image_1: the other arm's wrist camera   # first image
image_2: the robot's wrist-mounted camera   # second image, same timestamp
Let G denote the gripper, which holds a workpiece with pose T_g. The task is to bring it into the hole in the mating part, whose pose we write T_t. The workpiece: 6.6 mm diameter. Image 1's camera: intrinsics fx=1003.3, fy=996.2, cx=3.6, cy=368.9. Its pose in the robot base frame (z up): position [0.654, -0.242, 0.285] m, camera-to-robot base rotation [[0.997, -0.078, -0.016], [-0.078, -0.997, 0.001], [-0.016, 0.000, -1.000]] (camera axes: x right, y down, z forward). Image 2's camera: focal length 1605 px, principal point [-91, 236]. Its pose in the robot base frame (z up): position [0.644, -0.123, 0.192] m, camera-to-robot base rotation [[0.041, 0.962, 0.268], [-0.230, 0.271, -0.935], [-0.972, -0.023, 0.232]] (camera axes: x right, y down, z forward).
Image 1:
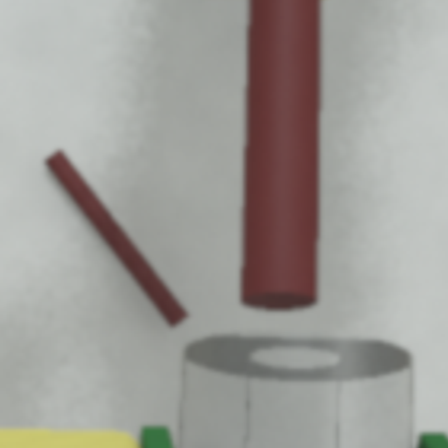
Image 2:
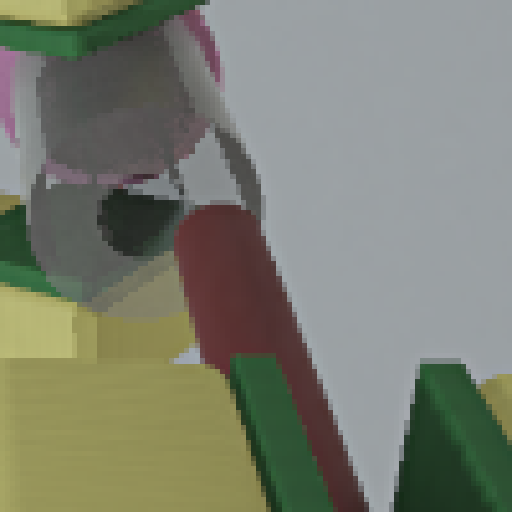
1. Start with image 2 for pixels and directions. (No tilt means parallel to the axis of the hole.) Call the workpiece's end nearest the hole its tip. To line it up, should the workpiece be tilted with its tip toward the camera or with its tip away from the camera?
Tilt it 2° with its tip toward the camera.
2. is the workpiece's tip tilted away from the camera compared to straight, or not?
yes
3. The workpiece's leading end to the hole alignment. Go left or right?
left
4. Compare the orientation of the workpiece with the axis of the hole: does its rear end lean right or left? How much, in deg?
left, 1°
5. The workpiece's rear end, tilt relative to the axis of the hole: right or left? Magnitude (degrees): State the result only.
left, 1°
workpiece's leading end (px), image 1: [278, 302]
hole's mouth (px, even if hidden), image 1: [294, 358]
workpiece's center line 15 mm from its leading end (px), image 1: [281, 140]
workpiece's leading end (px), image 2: [218, 243]
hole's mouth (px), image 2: [144, 216]
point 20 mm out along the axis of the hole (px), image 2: [180, 343]
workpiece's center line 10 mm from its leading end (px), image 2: [237, 303]
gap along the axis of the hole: 6.1 mm
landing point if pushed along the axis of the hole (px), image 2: [206, 209]
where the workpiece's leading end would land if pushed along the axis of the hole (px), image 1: [275, 369]
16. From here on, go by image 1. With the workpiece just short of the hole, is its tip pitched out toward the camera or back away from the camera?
Back away from the camera
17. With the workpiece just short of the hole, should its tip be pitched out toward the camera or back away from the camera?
Out toward the camera
